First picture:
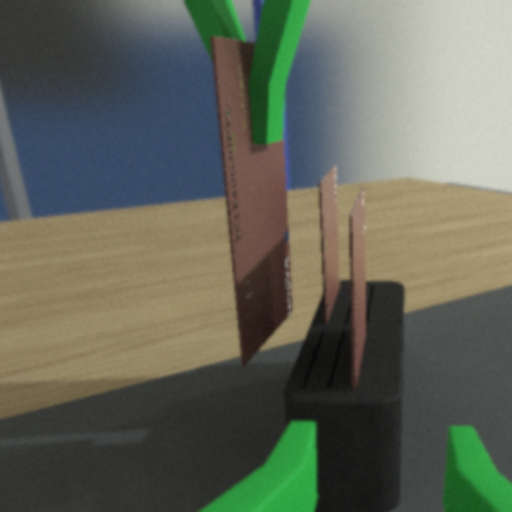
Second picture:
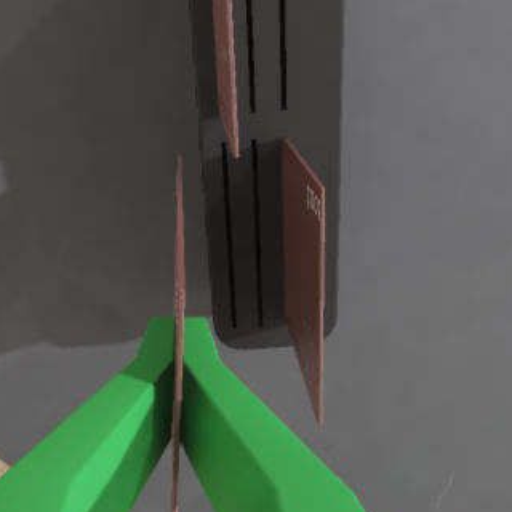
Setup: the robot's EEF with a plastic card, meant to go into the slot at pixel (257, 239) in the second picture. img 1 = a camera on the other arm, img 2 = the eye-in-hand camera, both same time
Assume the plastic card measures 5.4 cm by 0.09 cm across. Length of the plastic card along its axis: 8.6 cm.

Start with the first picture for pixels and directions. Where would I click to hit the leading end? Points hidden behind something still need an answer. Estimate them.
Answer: x=270, y=336
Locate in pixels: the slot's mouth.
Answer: x=337, y=356
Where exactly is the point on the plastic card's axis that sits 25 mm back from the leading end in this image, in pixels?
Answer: x=264, y=262
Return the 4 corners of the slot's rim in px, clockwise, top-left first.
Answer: x=342, y=330, x=345, y=330, x=331, y=388, x=326, y=388
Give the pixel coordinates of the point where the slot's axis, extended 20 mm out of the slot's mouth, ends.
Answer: x=335, y=300
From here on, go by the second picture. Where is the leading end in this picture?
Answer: x=176, y=256
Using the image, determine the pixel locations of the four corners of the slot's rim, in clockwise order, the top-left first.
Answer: x=251, y=142, x=256, y=142, x=263, y=323, x=258, y=324
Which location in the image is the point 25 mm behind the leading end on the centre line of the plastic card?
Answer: x=176, y=293
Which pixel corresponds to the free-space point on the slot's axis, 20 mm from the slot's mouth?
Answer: x=265, y=265
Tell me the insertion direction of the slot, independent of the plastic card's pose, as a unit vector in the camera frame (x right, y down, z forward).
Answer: [0.01, -0.45, 0.89]
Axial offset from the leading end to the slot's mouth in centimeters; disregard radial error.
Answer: 0.7 cm
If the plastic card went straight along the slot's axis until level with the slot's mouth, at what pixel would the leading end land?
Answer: x=177, y=247
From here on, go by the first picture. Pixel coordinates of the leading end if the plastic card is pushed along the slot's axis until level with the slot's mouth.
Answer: x=271, y=356
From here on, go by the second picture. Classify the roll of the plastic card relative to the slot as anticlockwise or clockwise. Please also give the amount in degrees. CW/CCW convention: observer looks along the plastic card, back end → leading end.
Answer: 7 degrees clockwise
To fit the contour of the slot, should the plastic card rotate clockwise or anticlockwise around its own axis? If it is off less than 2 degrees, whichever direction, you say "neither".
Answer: anticlockwise
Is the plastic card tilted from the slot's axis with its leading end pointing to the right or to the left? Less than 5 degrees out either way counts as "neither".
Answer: neither
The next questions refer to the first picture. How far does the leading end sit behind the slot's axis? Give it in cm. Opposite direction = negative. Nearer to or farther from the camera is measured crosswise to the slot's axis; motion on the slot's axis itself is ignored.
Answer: 0.3
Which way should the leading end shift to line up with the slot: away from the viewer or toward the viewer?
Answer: toward
